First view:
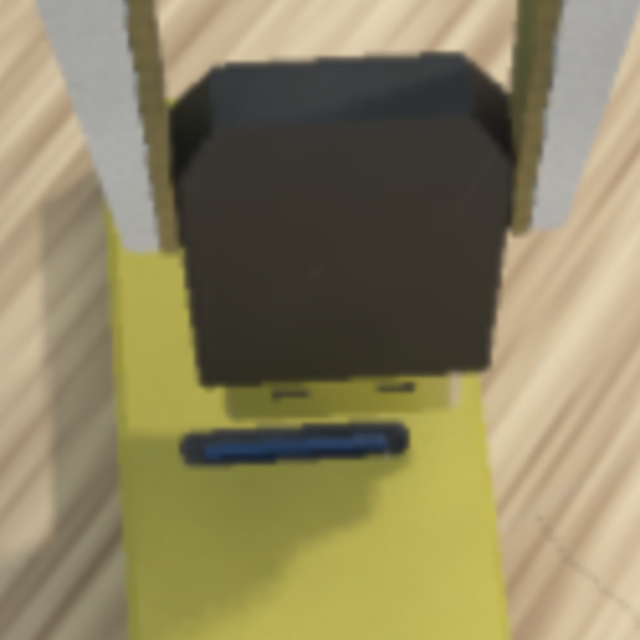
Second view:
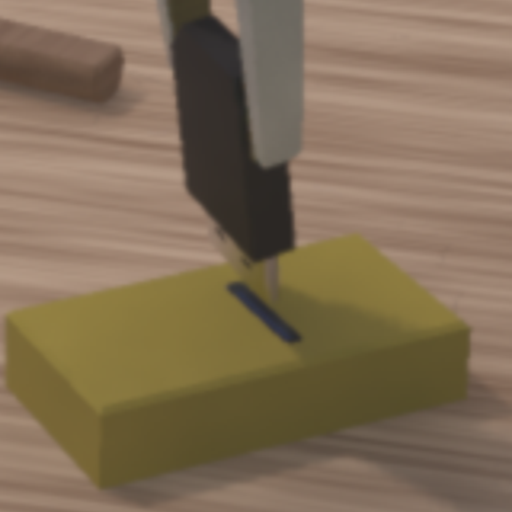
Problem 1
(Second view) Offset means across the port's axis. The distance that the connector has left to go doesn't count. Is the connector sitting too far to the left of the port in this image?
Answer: Yes
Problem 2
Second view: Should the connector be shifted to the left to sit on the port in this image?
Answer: No
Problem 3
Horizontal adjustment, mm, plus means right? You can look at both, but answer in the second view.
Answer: 4.0 mm
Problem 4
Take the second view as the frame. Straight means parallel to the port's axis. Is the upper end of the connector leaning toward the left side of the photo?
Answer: Yes
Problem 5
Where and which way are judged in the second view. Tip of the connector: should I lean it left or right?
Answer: Left.
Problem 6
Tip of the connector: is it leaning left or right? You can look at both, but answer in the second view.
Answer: Right.
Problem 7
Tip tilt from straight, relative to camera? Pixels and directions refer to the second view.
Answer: 8° away from the camera.
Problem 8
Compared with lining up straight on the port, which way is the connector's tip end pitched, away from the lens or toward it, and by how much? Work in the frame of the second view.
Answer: Away from the lens, 8°
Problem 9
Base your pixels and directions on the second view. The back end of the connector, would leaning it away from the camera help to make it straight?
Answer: Yes
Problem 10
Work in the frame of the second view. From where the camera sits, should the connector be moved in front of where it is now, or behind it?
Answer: in front
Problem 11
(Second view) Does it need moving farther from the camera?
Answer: No.
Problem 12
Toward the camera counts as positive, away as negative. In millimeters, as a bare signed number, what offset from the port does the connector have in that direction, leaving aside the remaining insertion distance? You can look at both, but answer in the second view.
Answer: -3.2
